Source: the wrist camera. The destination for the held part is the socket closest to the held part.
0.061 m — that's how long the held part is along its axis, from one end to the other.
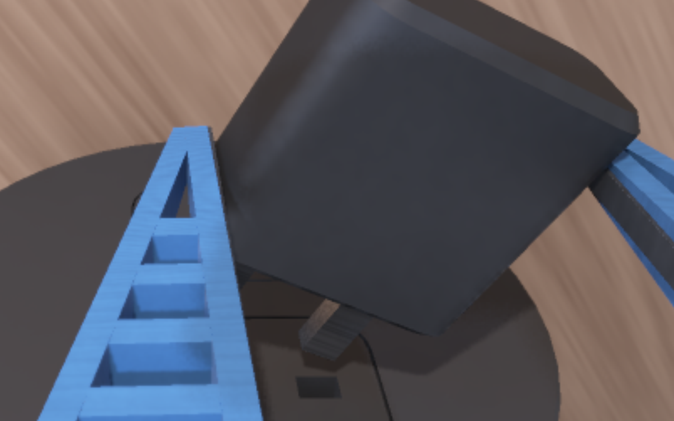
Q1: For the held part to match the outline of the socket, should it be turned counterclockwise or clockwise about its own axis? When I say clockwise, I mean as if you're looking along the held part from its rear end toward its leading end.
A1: Clockwise

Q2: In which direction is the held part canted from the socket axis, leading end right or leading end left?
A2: Left

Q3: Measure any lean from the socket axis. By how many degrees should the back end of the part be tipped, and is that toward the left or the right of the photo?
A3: 28°, toward the left.

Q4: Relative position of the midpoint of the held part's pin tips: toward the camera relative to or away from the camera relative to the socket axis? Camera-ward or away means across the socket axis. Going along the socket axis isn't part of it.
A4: Away

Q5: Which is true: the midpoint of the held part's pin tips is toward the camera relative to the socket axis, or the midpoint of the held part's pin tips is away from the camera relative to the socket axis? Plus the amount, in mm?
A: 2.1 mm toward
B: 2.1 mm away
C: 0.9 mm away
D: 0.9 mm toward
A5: C
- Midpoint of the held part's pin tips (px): (257, 327)
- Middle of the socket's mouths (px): (253, 387)
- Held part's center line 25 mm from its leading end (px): (343, 220)
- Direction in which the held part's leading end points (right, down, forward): [-0.44, 0.74, 0.50]
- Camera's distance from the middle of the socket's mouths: 15.4 cm
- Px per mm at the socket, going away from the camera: 4.4
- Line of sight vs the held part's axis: 55°
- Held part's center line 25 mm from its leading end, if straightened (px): (265, 202)
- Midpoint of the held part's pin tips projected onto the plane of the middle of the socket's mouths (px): (254, 383)
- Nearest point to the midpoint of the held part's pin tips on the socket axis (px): (257, 331)
